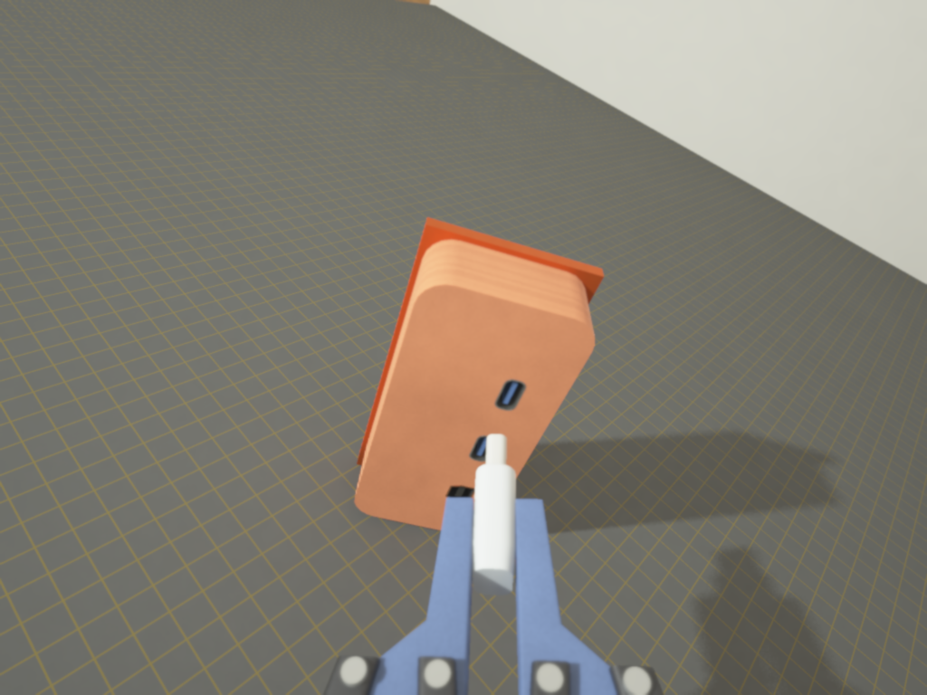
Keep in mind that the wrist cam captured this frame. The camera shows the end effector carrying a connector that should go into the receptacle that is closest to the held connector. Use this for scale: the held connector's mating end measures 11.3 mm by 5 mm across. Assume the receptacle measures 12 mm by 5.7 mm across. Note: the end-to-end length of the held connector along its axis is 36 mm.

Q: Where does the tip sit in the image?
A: (496, 447)
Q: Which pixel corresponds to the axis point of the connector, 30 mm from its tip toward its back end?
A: (493, 554)
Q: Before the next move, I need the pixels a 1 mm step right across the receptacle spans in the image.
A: 3.4
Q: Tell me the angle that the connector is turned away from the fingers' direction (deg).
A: 3°
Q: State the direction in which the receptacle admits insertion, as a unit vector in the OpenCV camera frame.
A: [0.05, -0.64, 0.76]
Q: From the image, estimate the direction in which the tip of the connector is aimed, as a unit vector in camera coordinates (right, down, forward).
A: [0.07, -0.68, 0.73]
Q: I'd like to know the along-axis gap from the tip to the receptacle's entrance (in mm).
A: 22 mm
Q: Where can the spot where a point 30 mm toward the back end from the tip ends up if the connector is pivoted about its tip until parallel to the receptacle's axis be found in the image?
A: (496, 551)
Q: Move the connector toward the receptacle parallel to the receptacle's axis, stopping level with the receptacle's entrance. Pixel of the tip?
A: (497, 388)
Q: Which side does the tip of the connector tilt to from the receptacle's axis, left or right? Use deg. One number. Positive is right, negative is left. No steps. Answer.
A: +1
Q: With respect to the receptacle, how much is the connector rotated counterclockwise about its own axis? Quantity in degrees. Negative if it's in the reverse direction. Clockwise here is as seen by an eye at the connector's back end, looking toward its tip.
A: +19
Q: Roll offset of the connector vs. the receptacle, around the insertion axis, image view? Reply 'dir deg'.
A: ccw 19
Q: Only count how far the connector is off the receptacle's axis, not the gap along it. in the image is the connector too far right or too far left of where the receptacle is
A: too far left
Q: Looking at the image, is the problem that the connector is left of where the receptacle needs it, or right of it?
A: It's left of it.
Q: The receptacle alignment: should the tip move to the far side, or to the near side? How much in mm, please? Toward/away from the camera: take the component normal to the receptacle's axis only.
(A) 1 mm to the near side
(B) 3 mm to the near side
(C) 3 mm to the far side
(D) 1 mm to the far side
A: C
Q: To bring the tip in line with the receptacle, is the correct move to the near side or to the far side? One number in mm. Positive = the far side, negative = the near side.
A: +3
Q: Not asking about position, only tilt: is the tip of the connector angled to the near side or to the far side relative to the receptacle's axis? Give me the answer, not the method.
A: near side
